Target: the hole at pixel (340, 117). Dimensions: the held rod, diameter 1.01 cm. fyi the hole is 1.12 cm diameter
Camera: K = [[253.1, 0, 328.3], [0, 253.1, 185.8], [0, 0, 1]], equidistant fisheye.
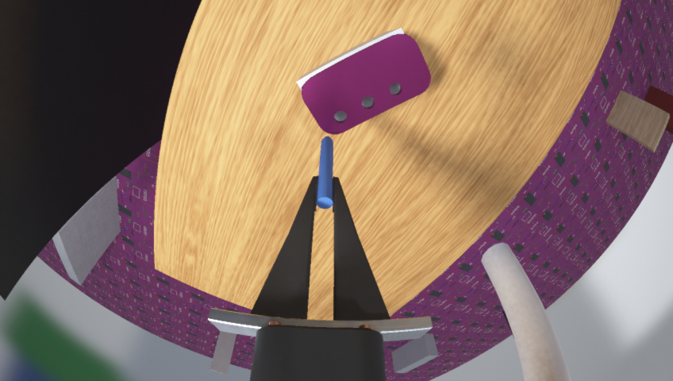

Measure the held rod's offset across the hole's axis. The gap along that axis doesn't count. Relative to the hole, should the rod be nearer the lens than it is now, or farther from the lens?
Nearer
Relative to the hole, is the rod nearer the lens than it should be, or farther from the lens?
Farther
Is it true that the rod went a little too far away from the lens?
Yes
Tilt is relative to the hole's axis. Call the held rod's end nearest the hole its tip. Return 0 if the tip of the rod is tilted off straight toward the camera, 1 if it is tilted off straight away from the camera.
0
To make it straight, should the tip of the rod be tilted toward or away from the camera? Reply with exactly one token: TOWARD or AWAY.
AWAY
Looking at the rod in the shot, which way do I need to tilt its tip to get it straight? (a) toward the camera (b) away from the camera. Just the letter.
b
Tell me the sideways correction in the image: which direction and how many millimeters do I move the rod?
Right, 13 mm
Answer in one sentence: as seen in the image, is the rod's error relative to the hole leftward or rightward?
Its error is leftward.
